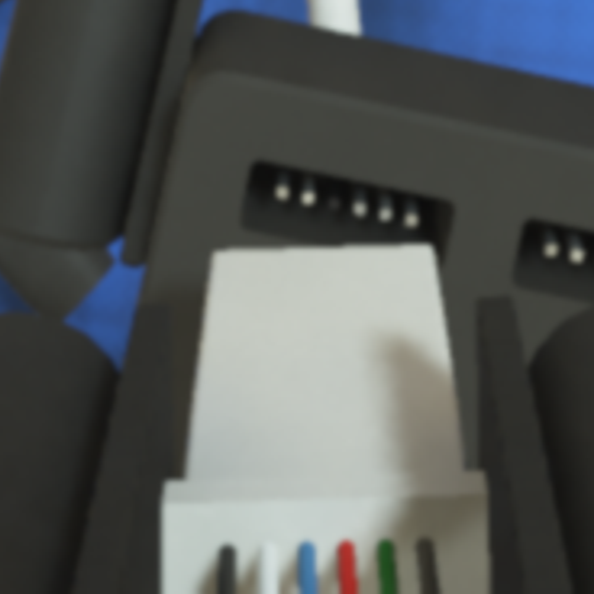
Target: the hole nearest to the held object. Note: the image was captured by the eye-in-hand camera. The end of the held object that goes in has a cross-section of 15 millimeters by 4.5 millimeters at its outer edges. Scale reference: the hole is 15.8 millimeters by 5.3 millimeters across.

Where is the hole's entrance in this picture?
(347, 215)
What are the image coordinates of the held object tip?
(323, 280)
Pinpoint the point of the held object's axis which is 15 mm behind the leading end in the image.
(324, 398)
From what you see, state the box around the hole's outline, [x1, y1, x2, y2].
[236, 157, 457, 272]
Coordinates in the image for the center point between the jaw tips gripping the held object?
(326, 445)
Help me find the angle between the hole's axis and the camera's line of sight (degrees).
23
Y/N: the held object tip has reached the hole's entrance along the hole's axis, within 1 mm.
no
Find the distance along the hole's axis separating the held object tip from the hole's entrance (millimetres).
11.1
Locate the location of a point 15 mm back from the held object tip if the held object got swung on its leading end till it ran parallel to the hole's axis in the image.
(324, 398)
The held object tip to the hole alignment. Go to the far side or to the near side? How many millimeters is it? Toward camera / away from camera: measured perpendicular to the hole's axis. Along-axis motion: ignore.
0.4 mm to the far side
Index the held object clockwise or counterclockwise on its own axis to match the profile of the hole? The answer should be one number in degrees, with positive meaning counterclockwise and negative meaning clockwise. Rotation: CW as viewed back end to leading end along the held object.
-13
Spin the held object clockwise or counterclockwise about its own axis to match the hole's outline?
clockwise
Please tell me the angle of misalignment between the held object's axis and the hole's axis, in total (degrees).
0
